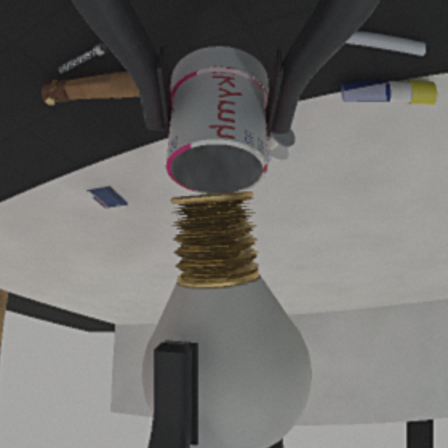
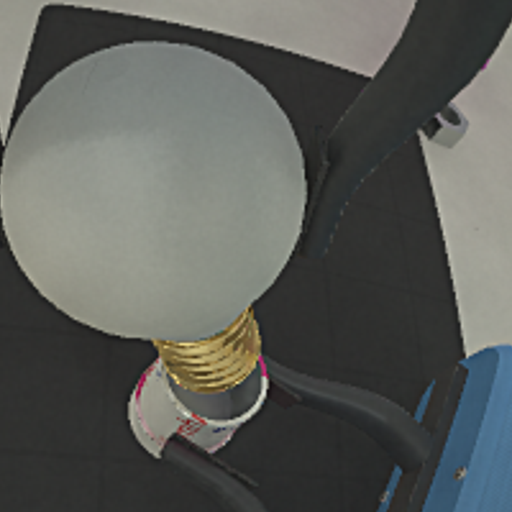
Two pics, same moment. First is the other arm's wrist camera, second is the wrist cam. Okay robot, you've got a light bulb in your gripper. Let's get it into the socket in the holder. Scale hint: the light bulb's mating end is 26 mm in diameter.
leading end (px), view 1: (211,194)
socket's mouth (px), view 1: (216,171)
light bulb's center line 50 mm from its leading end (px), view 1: (224,350)
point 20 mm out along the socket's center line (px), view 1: (215,232)
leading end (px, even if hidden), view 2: (212,352)
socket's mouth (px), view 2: (215,372)
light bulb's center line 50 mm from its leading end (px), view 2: (164,221)
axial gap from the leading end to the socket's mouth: 5.9 mm
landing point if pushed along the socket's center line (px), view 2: (206,361)
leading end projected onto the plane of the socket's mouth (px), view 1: (212,177)
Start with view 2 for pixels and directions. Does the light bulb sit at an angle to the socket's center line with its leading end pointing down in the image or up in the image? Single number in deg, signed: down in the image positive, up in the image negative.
+8
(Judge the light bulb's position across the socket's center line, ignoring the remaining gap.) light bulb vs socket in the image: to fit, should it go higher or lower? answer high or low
low
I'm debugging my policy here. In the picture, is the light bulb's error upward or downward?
Upward
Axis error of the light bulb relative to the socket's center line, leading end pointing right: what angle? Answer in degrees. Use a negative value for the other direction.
+28
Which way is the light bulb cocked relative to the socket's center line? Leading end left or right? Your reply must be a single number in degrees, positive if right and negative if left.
+28
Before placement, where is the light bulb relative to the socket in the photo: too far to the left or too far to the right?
It's too far to the left.
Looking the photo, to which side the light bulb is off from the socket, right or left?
Left
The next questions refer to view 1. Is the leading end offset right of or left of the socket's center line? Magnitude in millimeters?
left, 1.3 mm
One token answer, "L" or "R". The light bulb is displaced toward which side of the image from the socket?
L
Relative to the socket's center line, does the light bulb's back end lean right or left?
right
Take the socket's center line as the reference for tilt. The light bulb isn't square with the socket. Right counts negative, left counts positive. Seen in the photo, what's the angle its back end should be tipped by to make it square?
6°
